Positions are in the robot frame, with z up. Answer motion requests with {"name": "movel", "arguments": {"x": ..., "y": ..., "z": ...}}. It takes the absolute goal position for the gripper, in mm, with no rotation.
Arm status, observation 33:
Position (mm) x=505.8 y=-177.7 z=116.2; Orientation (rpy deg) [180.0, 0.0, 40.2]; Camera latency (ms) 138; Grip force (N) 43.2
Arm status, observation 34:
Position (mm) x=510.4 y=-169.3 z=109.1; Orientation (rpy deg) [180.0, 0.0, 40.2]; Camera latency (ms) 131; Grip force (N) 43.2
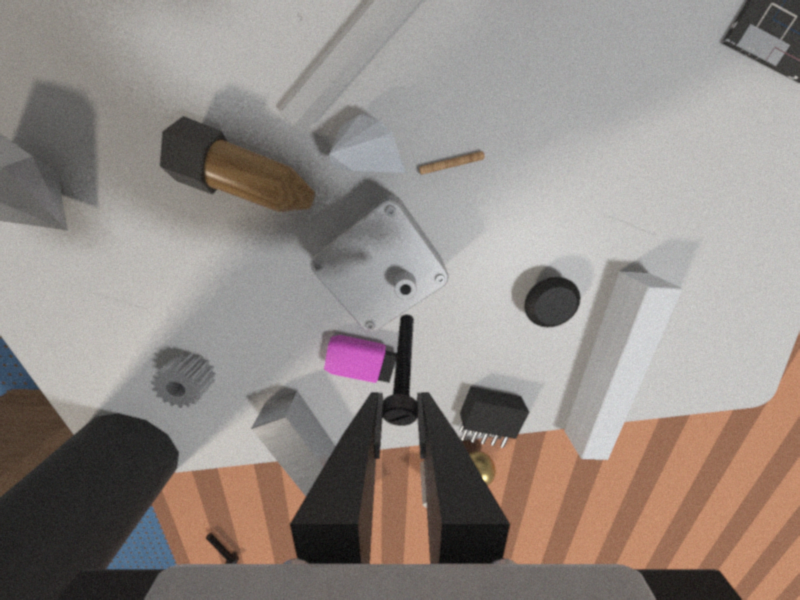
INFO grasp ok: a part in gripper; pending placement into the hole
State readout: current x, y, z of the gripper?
x=510.4 y=-169.3 z=109.1

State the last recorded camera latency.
131 ms

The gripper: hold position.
{"name": "movel", "arguments": {"x": 510.4, "y": -169.3, "z": 109.1}}
